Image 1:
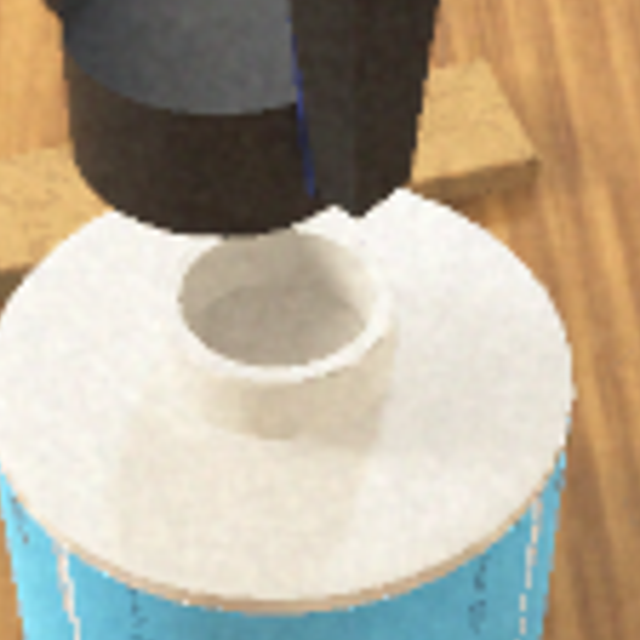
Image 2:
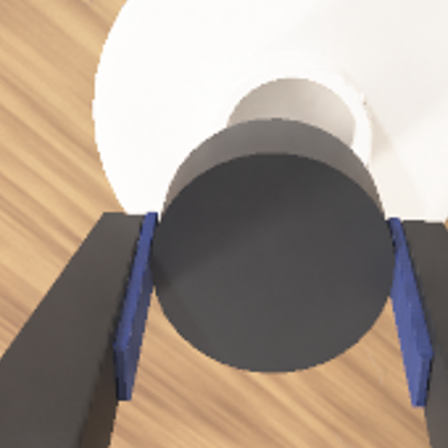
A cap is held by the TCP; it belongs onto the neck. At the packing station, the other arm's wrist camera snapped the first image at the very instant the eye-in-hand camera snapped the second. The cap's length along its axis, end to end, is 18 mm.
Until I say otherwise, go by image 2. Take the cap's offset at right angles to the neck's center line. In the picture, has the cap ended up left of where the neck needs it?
Yes
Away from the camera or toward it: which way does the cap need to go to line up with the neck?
toward
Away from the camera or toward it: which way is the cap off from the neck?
away
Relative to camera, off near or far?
Far
